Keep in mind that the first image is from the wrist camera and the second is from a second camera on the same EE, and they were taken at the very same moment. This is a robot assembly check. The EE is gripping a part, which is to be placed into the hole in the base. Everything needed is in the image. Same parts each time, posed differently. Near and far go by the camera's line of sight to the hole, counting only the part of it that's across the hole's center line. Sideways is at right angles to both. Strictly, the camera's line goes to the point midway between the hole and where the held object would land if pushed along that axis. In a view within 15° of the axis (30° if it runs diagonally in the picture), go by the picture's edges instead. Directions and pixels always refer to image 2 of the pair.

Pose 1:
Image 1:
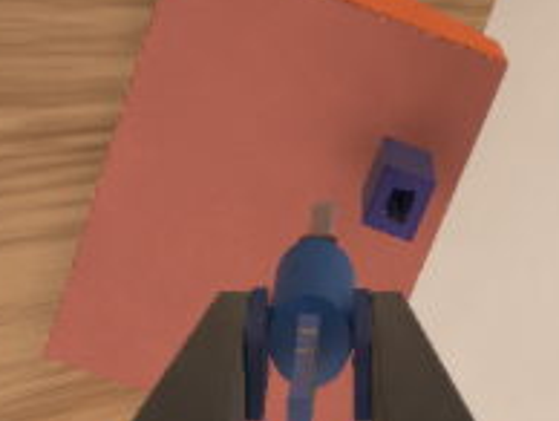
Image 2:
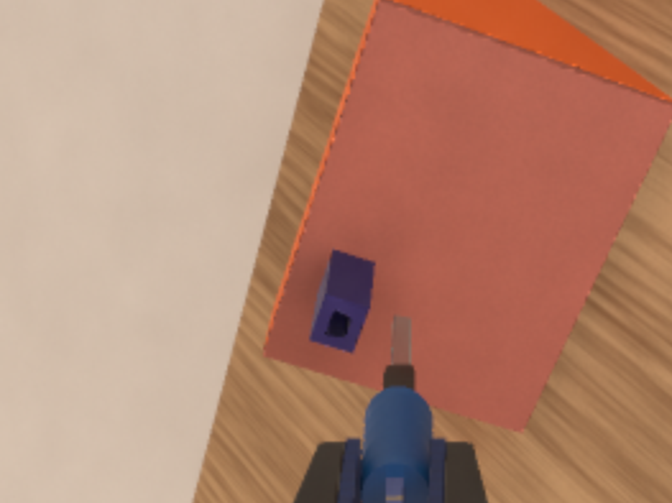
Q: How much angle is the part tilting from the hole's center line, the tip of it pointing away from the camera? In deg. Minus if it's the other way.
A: 0

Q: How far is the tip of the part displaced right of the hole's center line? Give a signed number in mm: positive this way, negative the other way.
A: 9.8

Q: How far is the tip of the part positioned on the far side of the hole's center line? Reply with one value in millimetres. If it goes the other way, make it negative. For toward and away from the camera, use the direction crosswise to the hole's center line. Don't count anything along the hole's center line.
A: -2.3

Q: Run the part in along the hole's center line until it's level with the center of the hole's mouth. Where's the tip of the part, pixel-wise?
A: (403, 319)

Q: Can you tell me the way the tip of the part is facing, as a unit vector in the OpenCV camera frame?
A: [-0.02, -0.54, 0.84]

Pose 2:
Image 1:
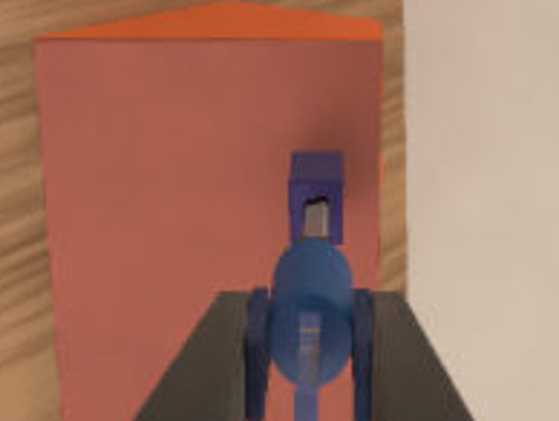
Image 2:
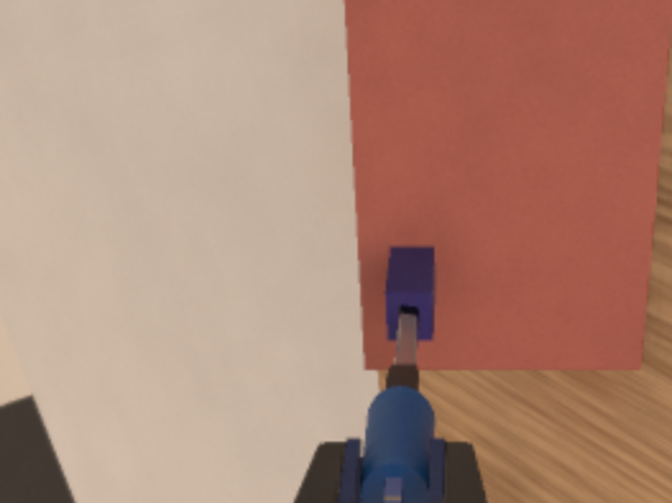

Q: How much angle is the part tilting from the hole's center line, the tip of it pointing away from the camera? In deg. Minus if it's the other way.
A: 0

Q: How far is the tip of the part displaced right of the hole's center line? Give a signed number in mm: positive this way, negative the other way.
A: 0.0

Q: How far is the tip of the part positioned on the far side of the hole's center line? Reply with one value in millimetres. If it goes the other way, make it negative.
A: 0.0

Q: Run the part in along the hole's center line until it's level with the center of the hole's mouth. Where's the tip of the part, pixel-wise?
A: (409, 318)

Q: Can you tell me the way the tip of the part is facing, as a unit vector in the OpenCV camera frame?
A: [0.00, -0.55, 0.84]

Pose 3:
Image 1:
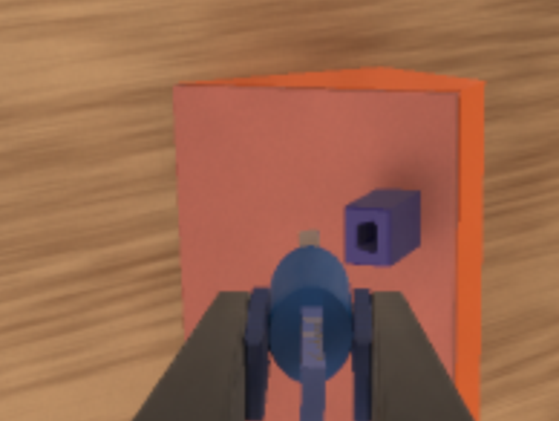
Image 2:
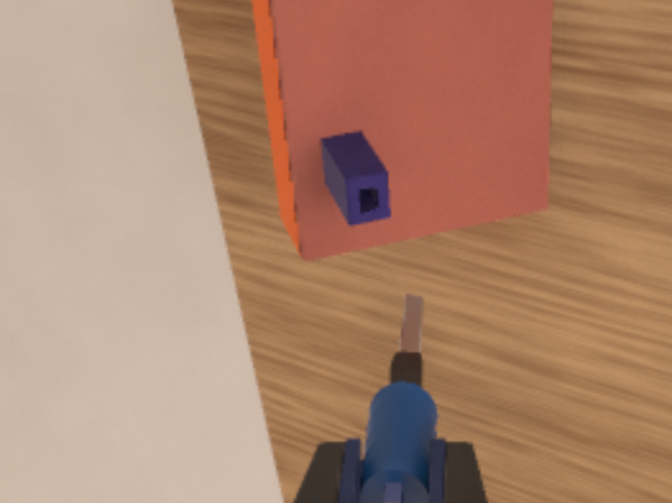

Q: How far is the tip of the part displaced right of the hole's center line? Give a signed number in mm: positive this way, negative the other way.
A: -2.4

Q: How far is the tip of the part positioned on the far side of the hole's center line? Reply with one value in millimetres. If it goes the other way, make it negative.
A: 3.7

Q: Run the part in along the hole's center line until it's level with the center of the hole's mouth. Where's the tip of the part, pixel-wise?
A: (366, 223)

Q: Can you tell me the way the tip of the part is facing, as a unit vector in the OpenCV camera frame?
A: [0.03, -0.63, 0.78]

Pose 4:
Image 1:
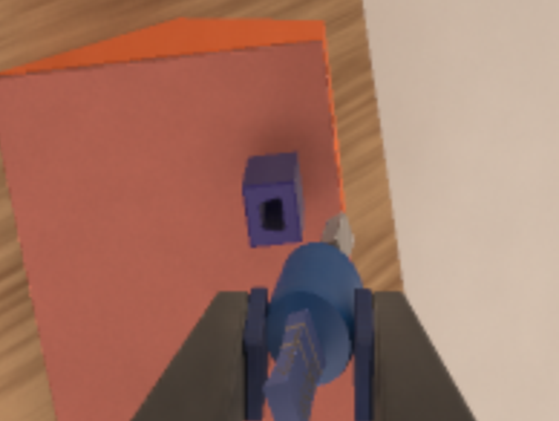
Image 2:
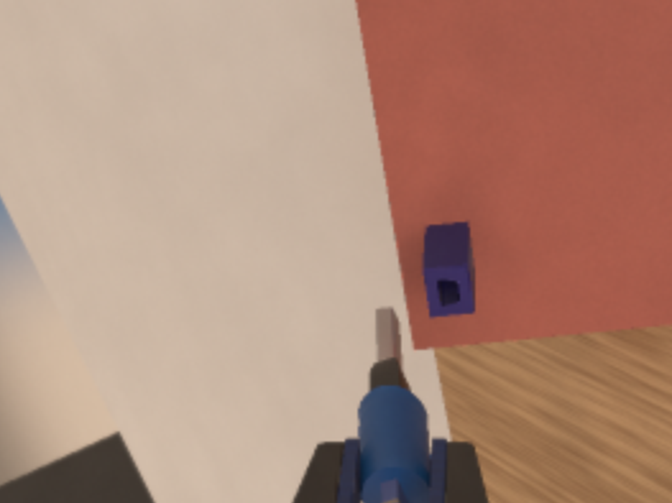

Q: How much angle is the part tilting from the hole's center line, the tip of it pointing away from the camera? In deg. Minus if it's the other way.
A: -2

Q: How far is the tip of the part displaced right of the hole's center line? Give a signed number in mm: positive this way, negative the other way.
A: -9.2

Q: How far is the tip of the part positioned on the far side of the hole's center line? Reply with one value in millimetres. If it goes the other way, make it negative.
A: 1.1

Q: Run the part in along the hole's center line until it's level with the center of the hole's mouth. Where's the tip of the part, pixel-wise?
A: (390, 294)

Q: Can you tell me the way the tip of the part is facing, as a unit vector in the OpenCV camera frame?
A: [-0.08, -0.58, 0.81]

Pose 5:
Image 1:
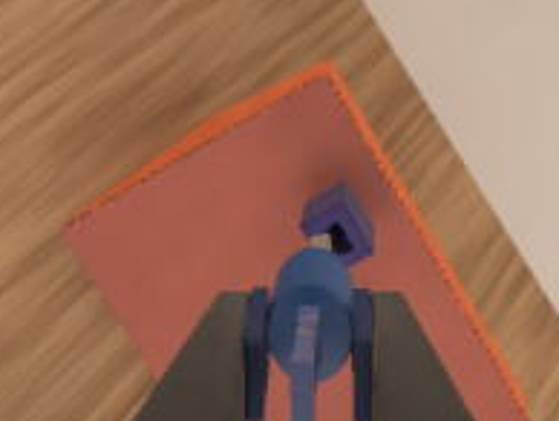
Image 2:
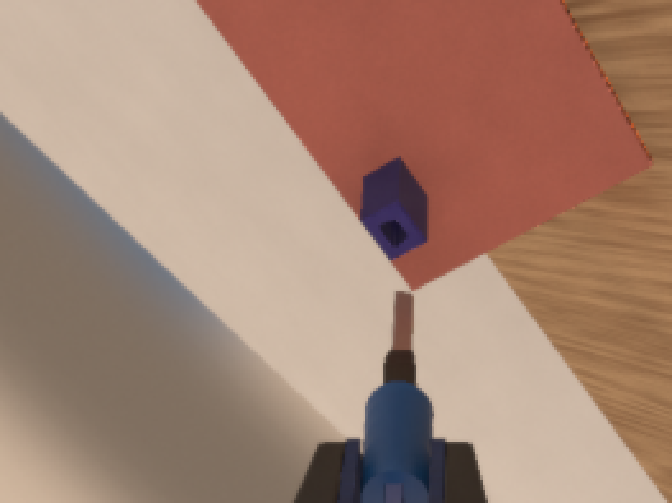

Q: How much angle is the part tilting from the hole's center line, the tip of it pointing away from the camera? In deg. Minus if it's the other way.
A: -3

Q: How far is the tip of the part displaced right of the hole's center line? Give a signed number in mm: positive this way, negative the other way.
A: 1.9

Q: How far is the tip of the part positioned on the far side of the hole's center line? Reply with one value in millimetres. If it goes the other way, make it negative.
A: 2.8

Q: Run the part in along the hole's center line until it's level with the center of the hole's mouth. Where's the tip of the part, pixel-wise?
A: (405, 247)

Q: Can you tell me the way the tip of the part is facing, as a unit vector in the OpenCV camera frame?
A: [-0.01, -0.64, 0.77]
